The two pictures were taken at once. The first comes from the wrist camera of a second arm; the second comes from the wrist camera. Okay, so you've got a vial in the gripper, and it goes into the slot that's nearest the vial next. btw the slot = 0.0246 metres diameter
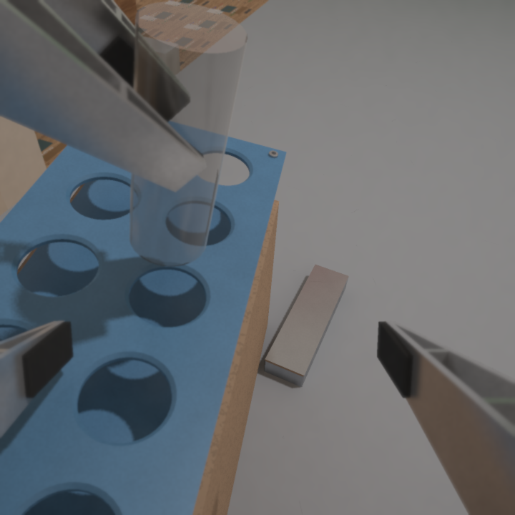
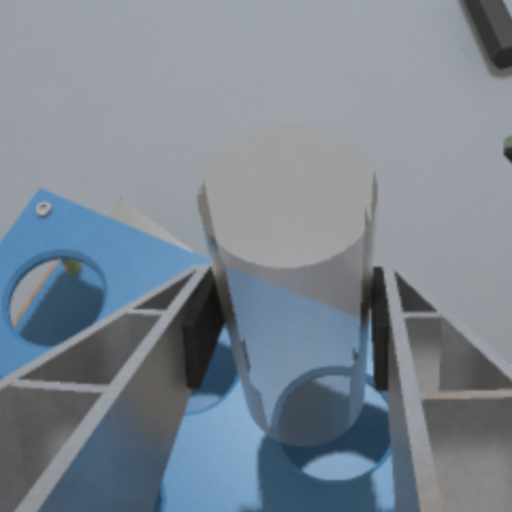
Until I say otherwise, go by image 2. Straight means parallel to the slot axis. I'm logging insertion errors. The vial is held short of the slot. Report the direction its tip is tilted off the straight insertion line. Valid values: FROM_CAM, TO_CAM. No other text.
TO_CAM
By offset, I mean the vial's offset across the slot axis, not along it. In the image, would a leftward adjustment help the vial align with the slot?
No
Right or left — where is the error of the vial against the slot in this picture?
Left
